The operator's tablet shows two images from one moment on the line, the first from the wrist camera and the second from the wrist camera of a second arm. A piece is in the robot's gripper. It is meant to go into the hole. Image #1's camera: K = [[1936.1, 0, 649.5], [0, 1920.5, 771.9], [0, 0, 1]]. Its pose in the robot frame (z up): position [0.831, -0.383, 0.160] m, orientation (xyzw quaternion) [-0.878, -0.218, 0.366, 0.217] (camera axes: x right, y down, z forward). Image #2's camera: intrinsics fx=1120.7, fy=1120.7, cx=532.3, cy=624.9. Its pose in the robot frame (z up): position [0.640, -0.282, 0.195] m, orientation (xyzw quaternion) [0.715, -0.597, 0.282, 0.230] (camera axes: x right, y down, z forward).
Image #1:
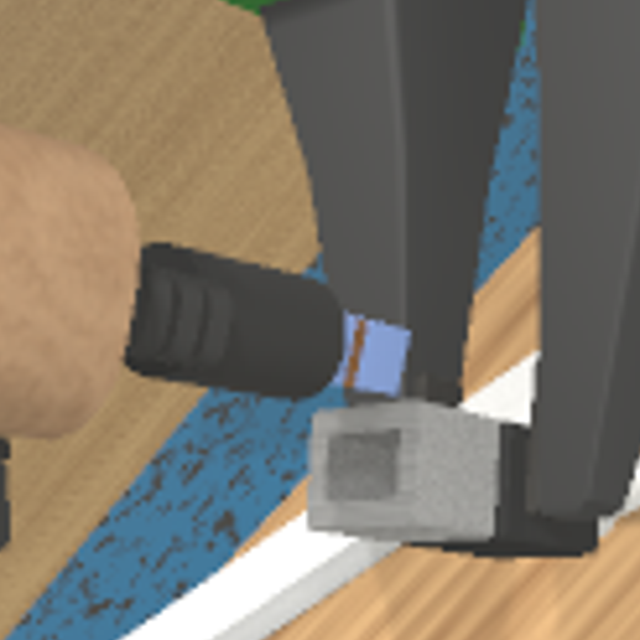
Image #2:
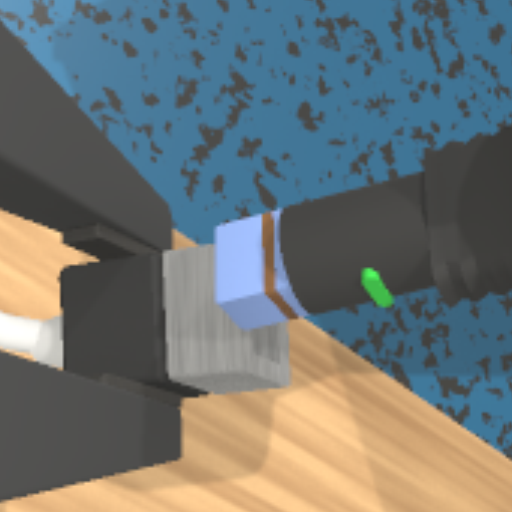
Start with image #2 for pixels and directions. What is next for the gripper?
Swing the piece's back end 5 degrees toward the bottom of the picture and 6 degrees nearer to the camera, pivoting on its tip. Twist it 16 degrees anticlockwise, as seen from its back end. Move the piece 4.2 mm toward the bottom of the picture and 8.6 mm further from the camera. Then push it straight in.
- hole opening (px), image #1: x=361, y=466
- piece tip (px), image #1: x=367, y=352
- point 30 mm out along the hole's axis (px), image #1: x=50, y=406
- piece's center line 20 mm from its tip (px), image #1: x=187, y=316
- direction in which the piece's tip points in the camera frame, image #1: [0.57, -0.04, 0.82]
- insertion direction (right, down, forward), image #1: [0.66, 0.03, 0.75]
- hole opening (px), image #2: x=265, y=316
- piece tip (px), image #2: x=228, y=279
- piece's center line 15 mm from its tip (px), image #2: x=362, y=246
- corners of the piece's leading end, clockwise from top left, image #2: x=214, y=229, x=239, y=257, x=241, y=328, x=215, y=302
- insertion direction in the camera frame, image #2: [-0.96, 0.04, 0.28]
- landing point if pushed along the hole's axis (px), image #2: x=218, y=280
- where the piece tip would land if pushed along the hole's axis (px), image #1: x=377, y=355
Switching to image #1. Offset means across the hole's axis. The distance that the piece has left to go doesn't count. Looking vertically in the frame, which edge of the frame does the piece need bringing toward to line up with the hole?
The bottom edge
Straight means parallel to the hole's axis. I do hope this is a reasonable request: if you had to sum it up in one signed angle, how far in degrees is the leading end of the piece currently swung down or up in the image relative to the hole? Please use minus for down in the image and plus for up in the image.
+2°
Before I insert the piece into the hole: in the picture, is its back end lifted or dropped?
Dropped
